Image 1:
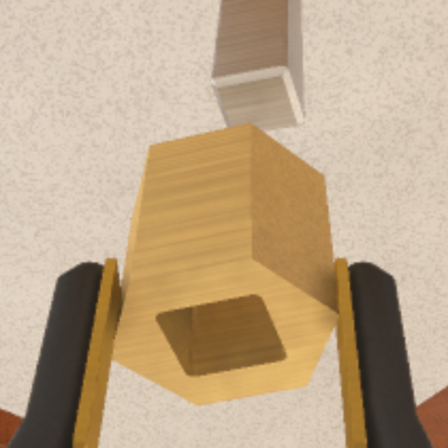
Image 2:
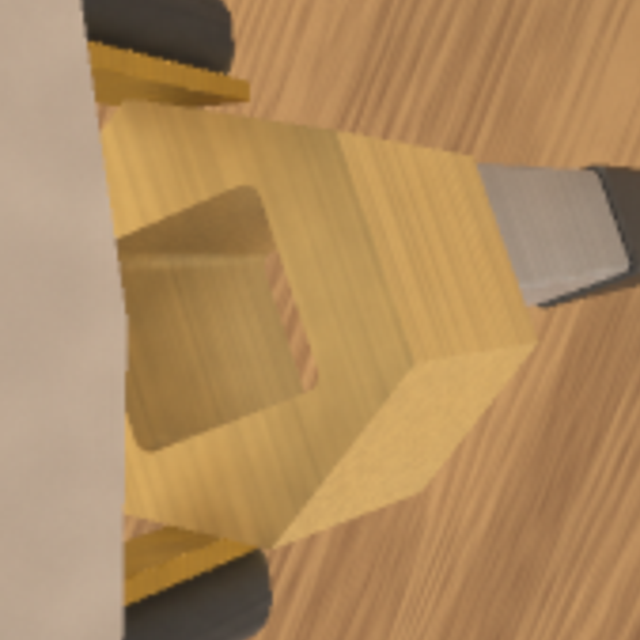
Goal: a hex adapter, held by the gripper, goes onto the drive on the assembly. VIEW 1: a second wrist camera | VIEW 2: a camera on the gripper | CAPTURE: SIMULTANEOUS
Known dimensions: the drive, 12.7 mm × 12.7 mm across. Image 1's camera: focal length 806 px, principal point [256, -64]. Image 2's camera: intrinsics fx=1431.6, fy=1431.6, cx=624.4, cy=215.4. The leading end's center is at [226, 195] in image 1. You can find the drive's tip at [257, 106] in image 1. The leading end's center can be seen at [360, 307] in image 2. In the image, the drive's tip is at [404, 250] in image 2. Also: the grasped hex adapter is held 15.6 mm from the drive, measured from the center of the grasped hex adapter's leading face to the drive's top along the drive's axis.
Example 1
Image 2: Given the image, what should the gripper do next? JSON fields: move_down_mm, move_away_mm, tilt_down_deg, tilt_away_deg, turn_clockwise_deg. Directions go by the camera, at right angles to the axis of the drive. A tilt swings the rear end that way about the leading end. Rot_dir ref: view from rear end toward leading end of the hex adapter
{"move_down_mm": -4.1, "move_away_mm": 2.6, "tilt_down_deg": 2, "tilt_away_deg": -1, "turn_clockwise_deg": 1}

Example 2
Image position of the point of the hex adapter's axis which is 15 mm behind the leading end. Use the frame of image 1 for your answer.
[224, 285]

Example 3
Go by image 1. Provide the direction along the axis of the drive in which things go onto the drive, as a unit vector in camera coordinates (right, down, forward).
[0.03, -0.50, 0.86]

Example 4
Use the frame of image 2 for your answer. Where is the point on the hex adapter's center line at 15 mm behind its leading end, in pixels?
[257, 314]

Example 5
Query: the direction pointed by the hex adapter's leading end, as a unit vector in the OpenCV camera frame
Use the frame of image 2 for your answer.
[0.27, 0.03, 0.96]

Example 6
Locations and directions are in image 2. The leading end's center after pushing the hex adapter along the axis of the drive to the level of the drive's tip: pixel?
[438, 294]

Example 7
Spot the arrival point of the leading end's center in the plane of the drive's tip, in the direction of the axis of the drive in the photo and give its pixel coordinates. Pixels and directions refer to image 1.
[233, 119]

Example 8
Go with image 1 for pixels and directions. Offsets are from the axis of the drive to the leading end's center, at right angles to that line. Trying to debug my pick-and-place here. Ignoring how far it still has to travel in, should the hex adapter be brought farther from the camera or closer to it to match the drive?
Closer

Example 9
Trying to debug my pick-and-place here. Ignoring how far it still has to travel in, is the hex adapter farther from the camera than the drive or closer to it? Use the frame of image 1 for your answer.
Farther

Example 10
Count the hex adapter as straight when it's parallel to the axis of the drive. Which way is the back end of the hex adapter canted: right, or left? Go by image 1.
It's canted right.
